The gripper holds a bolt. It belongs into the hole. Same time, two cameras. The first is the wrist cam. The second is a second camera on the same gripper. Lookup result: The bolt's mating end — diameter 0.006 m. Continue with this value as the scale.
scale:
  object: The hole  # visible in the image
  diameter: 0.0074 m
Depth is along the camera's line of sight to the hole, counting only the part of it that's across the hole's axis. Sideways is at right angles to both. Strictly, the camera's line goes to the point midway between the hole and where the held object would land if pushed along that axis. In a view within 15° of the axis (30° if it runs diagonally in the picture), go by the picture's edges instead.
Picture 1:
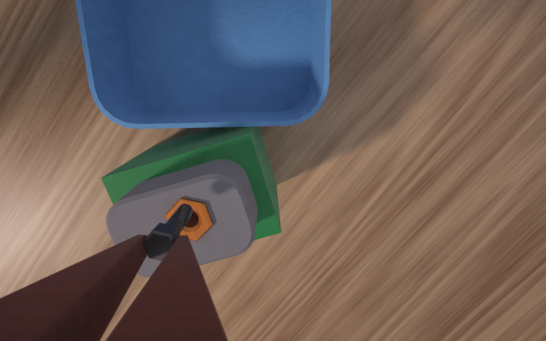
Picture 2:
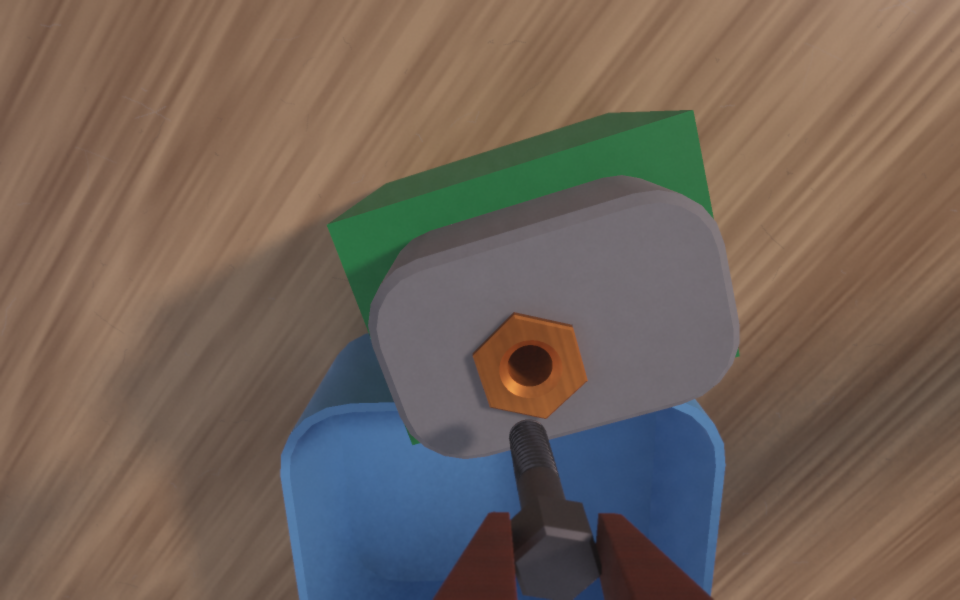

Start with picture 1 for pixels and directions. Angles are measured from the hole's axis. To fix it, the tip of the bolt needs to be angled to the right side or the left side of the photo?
It needs to be angled to the left side.
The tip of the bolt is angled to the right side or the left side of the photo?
It is angled to the right side.
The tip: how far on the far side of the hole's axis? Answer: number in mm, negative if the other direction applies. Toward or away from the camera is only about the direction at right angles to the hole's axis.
-7
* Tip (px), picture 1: [185, 210]
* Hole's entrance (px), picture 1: [188, 220]
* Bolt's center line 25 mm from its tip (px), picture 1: [162, 243]
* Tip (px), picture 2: [527, 435]
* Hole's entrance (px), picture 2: [530, 369]
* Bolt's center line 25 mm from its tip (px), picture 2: [554, 552]
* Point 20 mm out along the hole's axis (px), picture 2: [543, 433]
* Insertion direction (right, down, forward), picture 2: [0.00, -0.30, 0.95]
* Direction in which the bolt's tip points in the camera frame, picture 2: [-0.04, -0.30, 0.95]
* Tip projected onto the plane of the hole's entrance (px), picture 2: [523, 411]
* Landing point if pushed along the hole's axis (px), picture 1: [190, 203]
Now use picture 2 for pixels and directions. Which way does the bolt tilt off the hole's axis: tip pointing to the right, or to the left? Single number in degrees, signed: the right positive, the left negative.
-2
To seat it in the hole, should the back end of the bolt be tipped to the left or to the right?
left
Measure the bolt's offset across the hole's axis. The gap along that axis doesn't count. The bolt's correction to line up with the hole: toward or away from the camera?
Toward
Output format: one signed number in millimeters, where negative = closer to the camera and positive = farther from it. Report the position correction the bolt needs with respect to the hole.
-7
